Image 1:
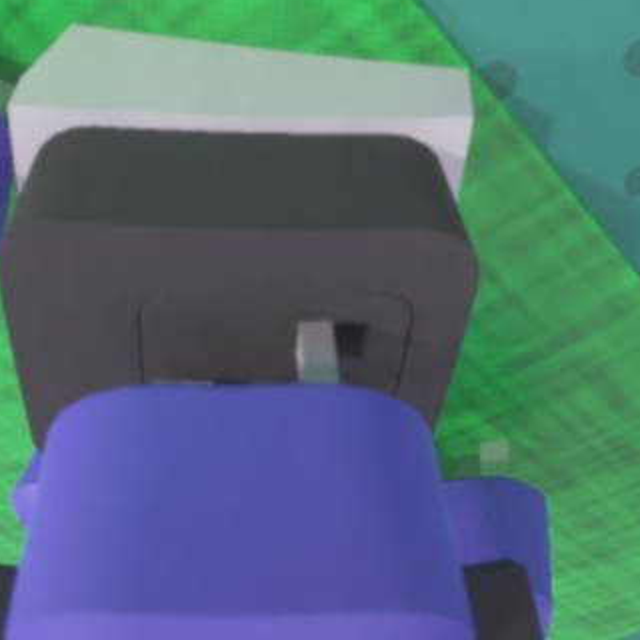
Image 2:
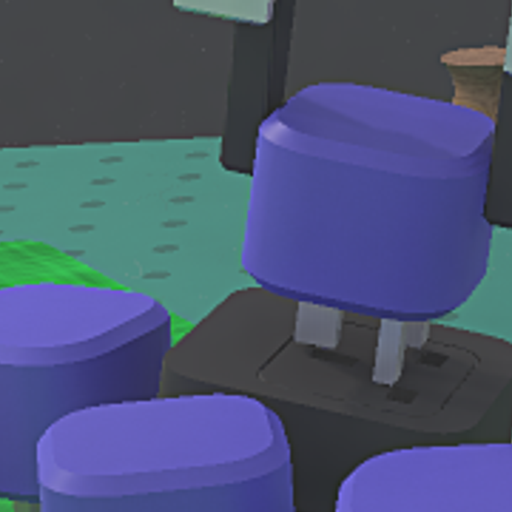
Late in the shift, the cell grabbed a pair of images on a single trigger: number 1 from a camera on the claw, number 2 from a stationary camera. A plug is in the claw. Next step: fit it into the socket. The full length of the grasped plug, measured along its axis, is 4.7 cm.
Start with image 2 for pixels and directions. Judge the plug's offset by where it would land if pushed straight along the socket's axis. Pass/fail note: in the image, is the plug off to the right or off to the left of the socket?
Off to the left
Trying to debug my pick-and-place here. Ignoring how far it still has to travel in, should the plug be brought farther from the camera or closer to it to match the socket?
Closer
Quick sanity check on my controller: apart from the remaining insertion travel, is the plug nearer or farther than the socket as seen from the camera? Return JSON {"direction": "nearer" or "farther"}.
{"direction": "farther"}
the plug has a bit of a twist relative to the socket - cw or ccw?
ccw
